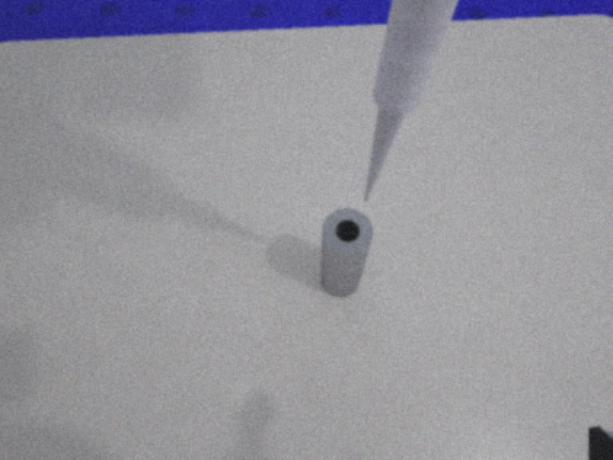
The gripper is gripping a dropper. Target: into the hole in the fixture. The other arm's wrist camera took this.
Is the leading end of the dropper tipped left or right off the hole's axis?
Left

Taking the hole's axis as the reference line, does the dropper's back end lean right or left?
Right

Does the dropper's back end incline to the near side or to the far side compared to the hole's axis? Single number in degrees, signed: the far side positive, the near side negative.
-2
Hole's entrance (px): (347, 230)
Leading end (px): (365, 200)
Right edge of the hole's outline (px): (359, 233)
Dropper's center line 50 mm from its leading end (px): (394, 102)
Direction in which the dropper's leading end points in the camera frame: [-0.05, 0.40, 0.91]
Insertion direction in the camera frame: [-0.02, 0.44, 0.90]
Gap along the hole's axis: 0.025 m
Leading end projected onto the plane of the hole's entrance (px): (358, 231)
